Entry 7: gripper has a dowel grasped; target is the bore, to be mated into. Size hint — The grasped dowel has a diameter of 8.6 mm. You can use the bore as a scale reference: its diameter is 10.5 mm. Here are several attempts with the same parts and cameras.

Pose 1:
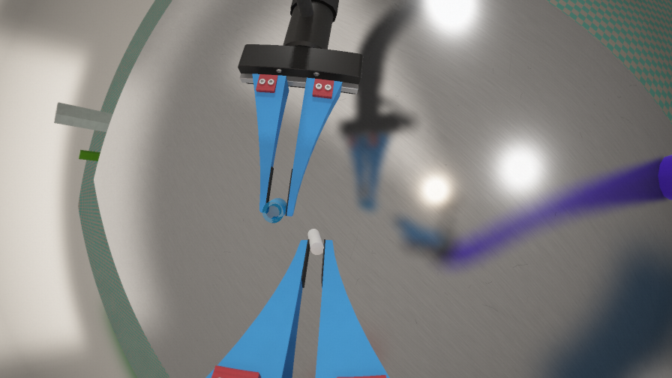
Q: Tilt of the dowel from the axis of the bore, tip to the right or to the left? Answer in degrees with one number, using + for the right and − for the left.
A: -6.8
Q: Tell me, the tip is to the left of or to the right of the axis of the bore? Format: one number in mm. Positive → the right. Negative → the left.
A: 31.5
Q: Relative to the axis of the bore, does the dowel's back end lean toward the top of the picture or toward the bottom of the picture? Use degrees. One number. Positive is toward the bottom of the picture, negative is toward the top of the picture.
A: 2.2
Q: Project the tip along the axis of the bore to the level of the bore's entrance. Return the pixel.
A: [313, 232]
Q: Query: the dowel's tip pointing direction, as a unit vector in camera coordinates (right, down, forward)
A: [-0.16, -0.13, 0.98]

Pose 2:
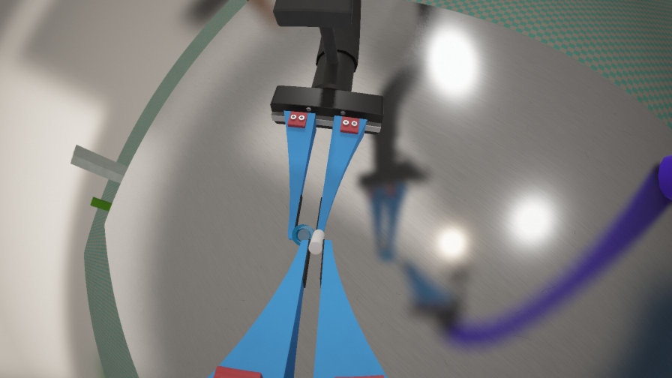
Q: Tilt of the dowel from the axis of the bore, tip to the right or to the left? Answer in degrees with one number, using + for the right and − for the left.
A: 0.6
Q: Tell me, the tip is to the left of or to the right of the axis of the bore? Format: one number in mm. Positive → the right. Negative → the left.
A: 12.4
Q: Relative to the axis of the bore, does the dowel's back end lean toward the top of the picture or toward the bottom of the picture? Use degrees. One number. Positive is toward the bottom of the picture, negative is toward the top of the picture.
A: 16.4
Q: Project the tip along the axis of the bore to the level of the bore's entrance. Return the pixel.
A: [319, 235]
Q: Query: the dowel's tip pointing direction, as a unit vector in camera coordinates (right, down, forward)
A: [0.01, -0.10, 1.00]

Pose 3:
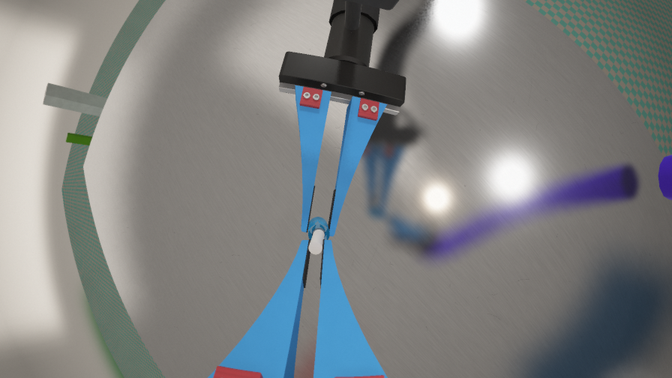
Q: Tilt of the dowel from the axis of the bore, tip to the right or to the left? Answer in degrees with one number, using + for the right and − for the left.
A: 5.9
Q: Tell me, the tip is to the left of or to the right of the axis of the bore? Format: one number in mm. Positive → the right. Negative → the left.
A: -0.1
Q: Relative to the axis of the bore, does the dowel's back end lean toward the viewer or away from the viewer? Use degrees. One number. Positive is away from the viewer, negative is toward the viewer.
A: -2.4
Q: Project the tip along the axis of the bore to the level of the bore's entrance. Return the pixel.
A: [318, 232]
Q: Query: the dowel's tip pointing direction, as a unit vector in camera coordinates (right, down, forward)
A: [0.01, -0.10, 1.00]

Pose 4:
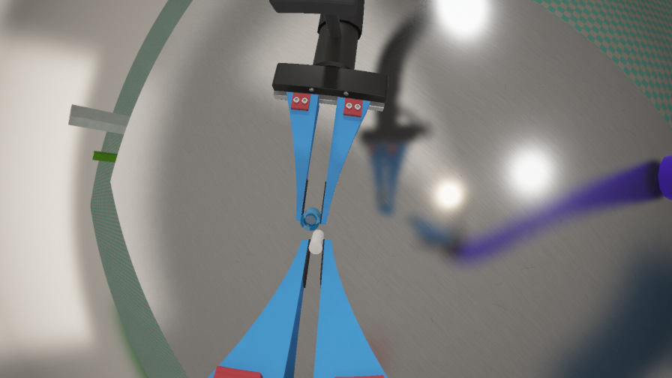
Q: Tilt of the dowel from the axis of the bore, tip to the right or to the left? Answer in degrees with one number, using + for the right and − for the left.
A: -0.5
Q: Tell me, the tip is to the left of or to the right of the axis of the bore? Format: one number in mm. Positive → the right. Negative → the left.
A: 9.3
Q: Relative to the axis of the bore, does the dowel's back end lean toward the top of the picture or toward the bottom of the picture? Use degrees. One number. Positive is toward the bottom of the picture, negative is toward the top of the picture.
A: -0.3
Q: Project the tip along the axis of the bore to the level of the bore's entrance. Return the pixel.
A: [320, 226]
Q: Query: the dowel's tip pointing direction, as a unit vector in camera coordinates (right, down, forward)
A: [-0.01, -0.09, 1.00]

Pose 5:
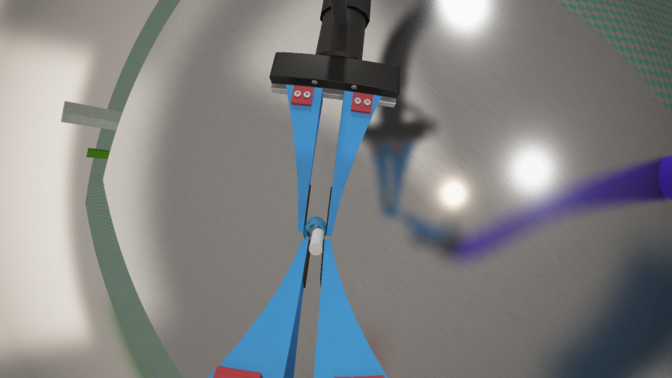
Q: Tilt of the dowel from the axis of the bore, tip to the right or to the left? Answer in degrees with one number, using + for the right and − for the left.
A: -0.6
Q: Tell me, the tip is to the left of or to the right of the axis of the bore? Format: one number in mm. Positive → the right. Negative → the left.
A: 2.8
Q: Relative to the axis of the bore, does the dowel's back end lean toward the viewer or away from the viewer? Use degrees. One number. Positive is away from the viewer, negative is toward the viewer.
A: 2.2
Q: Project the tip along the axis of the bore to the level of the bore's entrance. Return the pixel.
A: [318, 233]
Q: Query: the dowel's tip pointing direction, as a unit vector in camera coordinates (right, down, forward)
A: [-0.02, -0.15, 0.99]
